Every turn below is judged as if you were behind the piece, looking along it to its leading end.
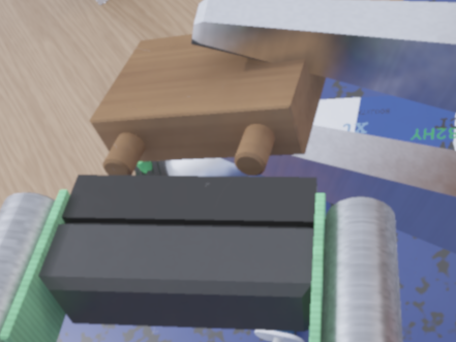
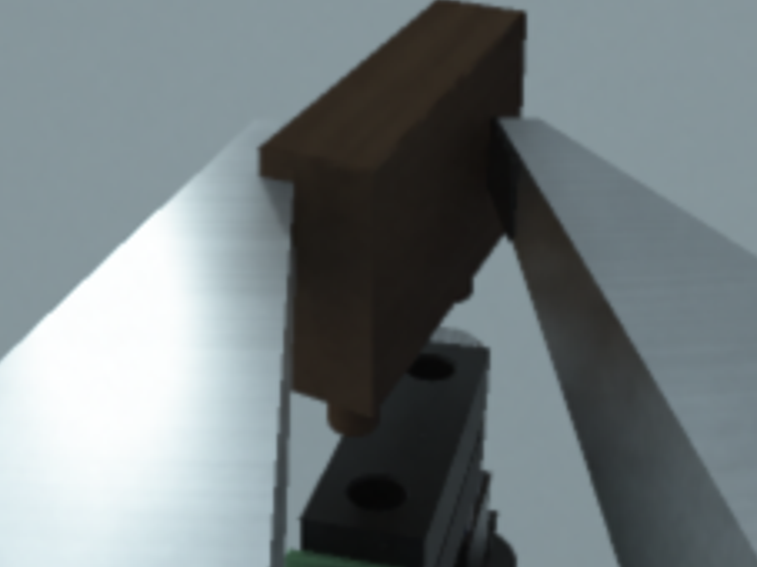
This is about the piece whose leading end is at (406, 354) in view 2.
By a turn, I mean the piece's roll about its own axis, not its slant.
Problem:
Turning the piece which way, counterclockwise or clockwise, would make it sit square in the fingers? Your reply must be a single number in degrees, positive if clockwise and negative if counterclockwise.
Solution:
-28.3
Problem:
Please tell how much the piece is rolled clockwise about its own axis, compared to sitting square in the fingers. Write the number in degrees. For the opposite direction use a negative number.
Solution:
+28.3
